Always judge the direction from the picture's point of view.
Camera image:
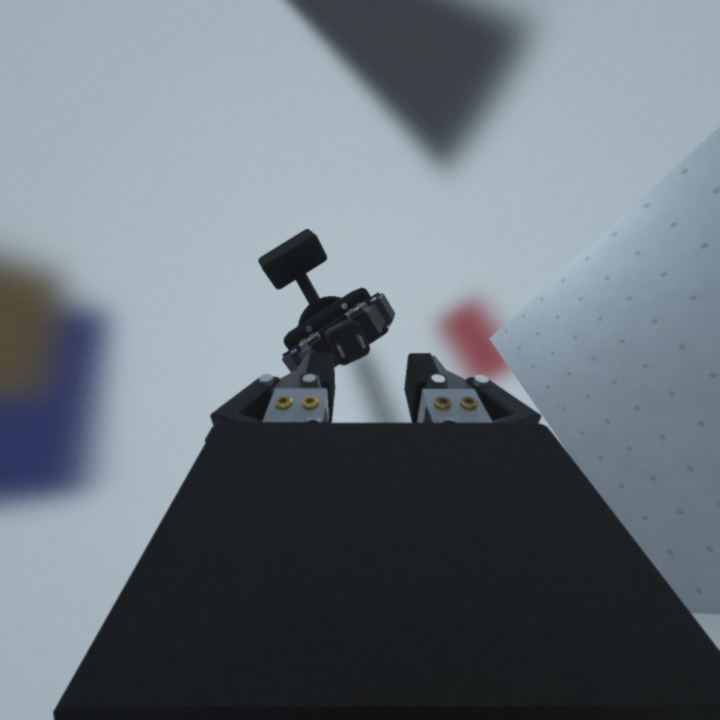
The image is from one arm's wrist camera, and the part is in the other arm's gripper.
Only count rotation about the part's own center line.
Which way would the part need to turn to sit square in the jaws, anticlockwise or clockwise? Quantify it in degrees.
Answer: 8.4 deg anticlockwise
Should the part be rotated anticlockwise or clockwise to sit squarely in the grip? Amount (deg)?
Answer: 8.4 deg anticlockwise
